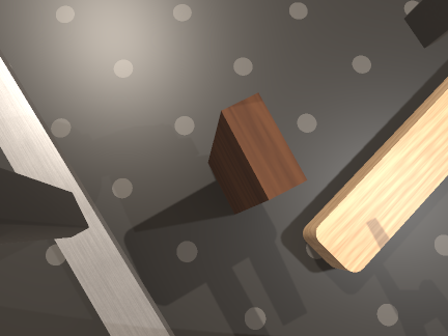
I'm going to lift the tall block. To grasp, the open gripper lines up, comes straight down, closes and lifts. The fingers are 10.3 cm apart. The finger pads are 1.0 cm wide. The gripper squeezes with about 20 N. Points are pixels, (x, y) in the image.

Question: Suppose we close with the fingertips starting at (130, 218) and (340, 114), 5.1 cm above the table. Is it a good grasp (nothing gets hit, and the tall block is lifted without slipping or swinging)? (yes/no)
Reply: yes
